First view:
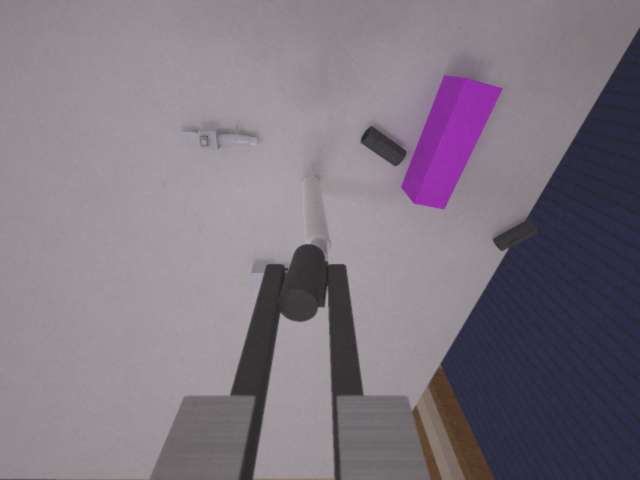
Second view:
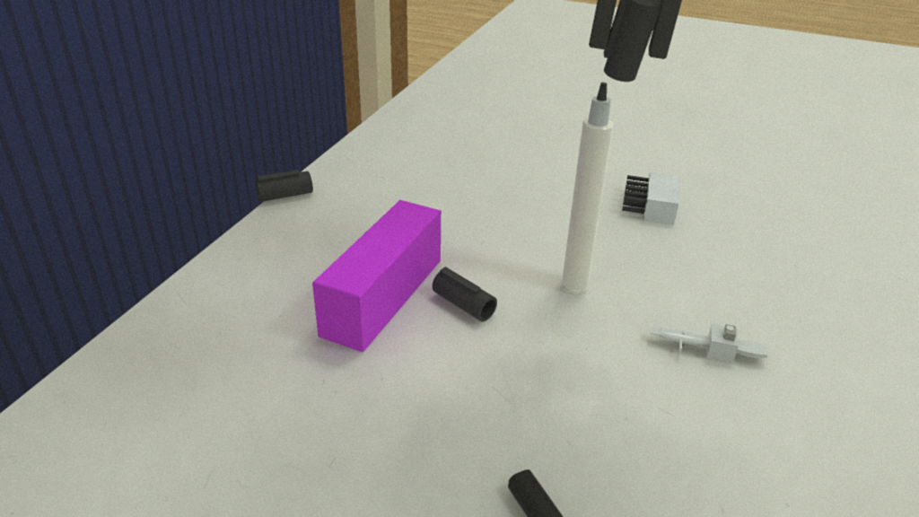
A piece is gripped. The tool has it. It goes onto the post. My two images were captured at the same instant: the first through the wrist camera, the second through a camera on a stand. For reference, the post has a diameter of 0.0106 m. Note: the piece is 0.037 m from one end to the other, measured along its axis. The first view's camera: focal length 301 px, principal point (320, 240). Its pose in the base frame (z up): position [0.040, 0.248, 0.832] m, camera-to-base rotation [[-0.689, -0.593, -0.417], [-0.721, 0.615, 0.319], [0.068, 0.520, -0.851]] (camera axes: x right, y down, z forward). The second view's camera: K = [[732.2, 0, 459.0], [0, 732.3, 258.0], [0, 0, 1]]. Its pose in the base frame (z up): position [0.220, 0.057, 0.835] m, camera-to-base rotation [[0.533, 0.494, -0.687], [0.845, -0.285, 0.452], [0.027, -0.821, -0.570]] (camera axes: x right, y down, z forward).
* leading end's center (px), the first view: (309, 257)
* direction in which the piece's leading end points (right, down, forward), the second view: [-0.16, 0.74, 0.65]
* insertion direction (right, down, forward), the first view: [-0.07, -0.52, 0.85]
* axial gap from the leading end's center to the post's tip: 10.3 mm
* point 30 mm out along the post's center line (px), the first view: (325, 305)
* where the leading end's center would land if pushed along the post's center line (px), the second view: (616, 94)
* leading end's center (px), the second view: (619, 74)
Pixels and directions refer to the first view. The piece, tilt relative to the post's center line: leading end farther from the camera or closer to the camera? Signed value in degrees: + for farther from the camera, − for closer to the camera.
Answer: 5
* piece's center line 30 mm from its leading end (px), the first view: (300, 294)
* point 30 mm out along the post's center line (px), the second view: (612, 23)
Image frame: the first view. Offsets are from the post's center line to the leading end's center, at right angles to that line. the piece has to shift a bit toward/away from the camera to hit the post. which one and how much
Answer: away, 13.7 mm
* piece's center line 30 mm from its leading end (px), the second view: (639, 14)
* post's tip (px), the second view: (603, 83)
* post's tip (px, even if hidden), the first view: (320, 266)
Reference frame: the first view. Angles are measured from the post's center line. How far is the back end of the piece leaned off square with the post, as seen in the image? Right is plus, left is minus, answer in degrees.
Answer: -9°
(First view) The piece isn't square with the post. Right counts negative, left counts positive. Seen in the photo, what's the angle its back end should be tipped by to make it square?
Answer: -9°
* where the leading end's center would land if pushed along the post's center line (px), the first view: (308, 246)
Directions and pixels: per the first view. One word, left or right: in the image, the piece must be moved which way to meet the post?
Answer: right
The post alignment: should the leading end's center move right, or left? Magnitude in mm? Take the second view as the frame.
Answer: left, 6.8 mm
